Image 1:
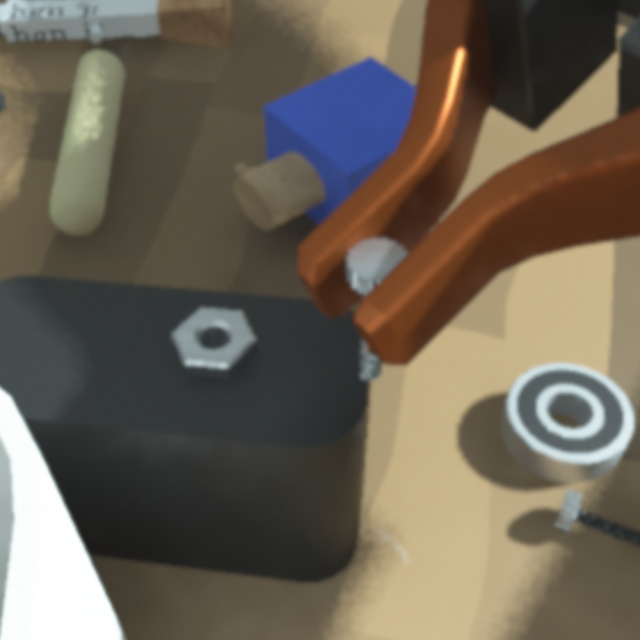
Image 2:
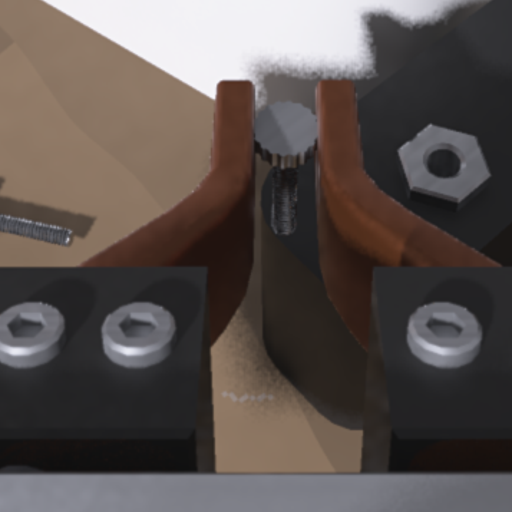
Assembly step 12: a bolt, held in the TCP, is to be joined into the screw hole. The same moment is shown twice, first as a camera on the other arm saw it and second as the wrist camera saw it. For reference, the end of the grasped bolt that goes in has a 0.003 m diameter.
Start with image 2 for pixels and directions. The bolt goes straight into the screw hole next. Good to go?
No. Move the bolt 19 mm right and 14 mm away from the camera. Then guide it straight in.
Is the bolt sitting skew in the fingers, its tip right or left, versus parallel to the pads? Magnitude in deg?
0°
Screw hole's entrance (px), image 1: (213, 335)
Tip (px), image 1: (370, 372)
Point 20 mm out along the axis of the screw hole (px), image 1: (198, 230)
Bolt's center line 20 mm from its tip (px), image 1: (377, 264)
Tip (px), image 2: (284, 225)
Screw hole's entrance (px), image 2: (444, 160)
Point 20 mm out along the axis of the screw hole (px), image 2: (466, 65)
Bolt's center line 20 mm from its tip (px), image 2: (285, 132)
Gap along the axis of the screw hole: 2 mm
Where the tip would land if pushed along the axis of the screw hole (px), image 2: (283, 234)
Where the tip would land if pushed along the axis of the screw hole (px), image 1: (369, 382)
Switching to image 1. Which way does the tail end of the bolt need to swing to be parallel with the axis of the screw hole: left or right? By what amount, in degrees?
0°
